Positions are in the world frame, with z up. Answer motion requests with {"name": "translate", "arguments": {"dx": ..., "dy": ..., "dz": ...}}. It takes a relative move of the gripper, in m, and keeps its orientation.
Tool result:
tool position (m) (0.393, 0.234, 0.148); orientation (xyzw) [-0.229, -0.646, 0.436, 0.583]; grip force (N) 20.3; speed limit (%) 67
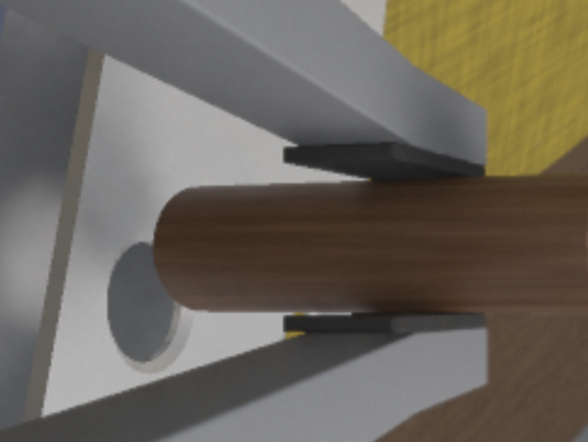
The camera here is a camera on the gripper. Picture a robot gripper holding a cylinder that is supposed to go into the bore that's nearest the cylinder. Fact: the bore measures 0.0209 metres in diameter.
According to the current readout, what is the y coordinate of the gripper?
0.234

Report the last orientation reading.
[-0.229, -0.646, 0.436, 0.583]
